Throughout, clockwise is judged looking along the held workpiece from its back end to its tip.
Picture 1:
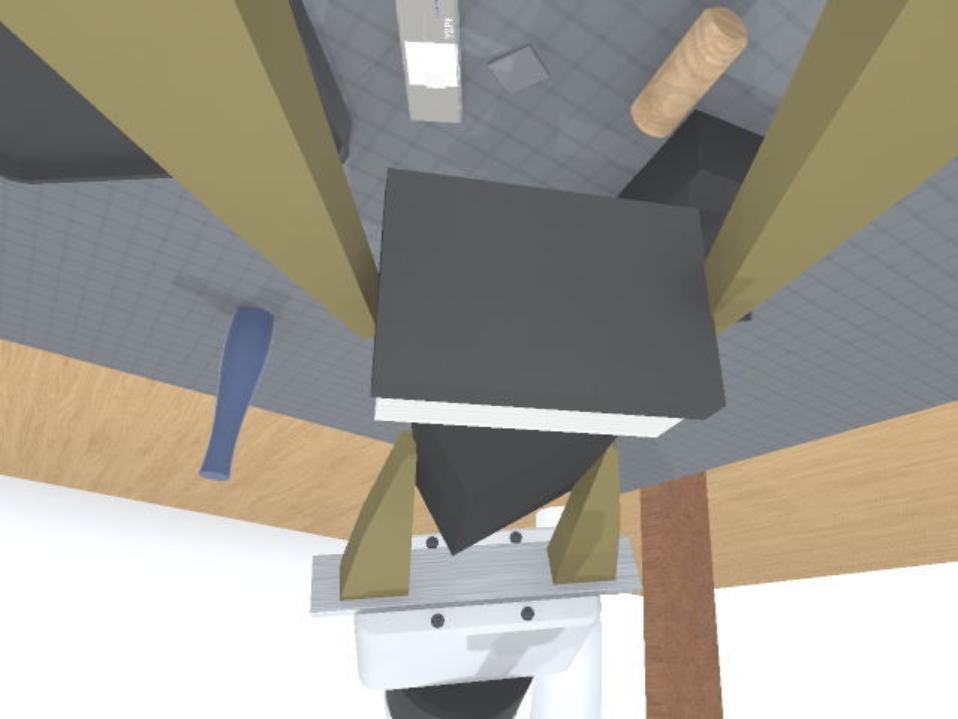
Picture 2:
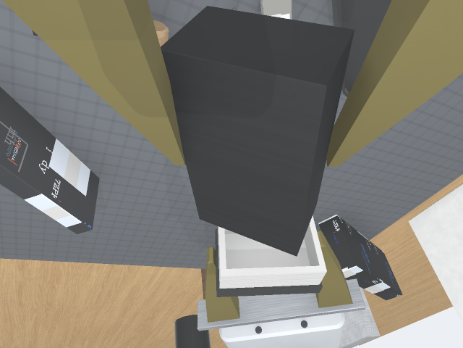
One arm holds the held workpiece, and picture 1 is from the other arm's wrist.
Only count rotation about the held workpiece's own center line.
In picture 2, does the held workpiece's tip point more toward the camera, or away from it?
Away

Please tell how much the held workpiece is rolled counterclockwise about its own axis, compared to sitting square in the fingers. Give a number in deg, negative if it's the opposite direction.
-24

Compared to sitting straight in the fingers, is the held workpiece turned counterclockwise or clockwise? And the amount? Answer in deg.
24° clockwise
